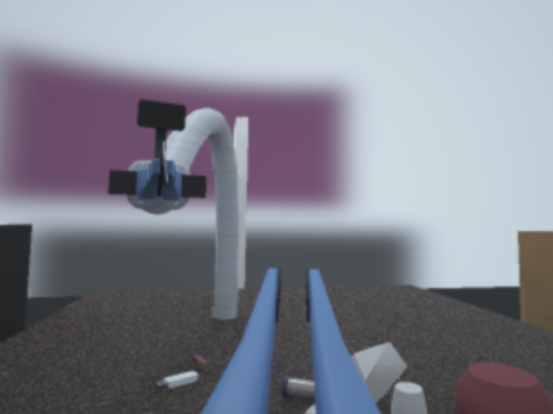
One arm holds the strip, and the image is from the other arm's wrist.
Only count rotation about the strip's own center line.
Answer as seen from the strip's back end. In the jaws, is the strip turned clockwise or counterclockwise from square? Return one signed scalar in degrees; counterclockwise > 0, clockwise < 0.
-7
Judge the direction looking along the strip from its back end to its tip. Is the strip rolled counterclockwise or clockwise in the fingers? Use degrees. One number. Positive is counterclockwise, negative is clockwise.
-7
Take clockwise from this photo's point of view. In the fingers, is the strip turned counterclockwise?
Yes
